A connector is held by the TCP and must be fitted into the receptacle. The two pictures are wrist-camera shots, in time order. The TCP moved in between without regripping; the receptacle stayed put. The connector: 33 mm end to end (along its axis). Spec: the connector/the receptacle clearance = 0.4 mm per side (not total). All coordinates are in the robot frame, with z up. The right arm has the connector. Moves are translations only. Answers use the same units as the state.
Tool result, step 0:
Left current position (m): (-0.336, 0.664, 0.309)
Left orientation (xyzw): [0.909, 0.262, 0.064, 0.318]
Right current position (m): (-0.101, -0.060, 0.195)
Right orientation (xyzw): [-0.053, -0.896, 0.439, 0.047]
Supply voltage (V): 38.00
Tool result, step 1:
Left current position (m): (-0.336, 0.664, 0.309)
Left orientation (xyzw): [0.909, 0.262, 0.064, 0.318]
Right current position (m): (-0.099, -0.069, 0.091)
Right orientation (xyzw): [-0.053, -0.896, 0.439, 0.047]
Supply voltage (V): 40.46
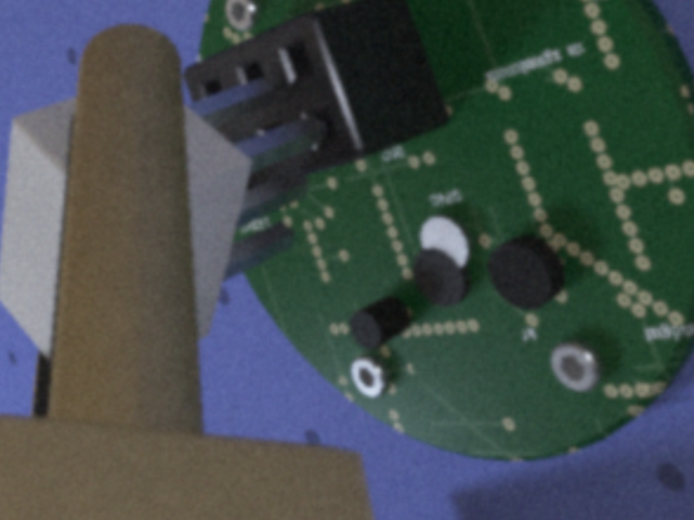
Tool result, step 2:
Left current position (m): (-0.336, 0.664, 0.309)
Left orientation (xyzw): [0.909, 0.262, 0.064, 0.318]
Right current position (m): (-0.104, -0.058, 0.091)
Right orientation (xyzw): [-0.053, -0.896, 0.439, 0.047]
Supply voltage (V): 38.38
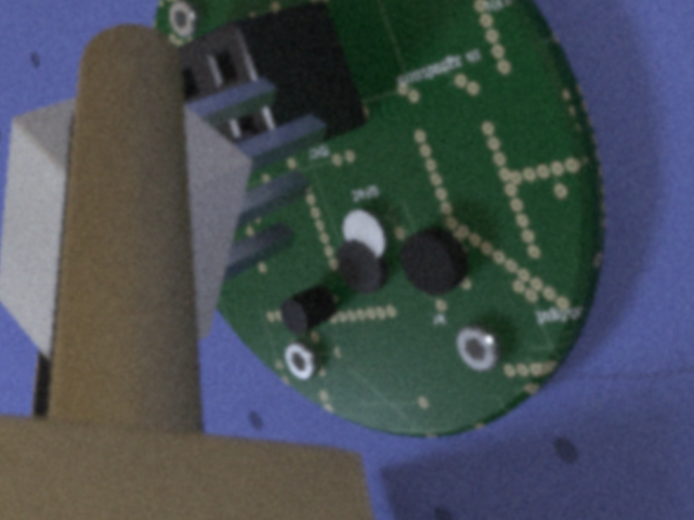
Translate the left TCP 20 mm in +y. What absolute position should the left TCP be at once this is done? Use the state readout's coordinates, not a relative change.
(-0.336, 0.684, 0.309)
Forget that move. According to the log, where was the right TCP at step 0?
(-0.101, -0.060, 0.195)
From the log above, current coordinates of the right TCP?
(-0.104, -0.058, 0.091)
